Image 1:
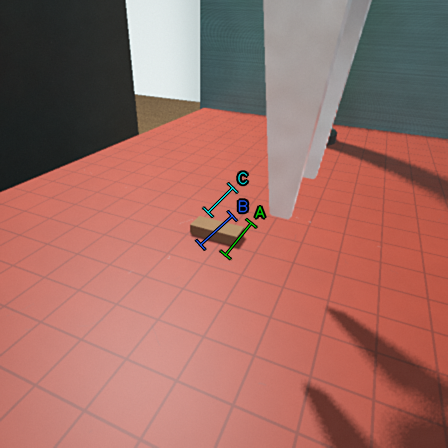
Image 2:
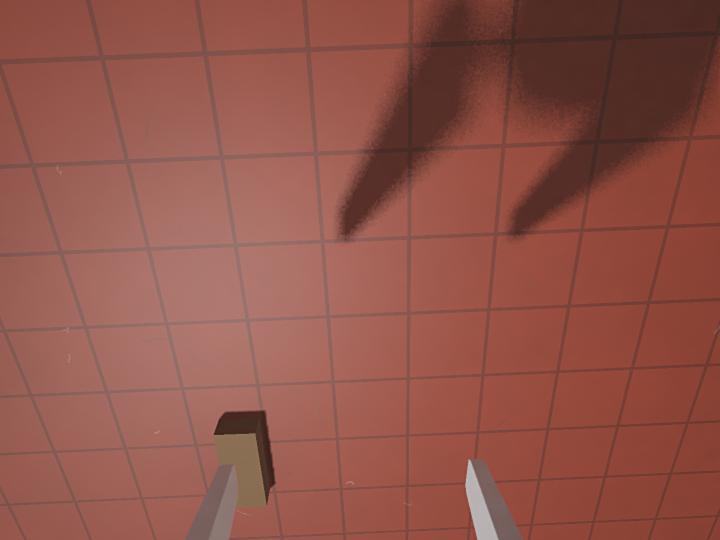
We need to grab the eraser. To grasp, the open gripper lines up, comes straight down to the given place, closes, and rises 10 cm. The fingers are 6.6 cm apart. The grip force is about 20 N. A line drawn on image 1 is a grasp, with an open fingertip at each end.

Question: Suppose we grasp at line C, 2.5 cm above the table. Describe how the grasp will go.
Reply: The fingers miss it, and close on air.
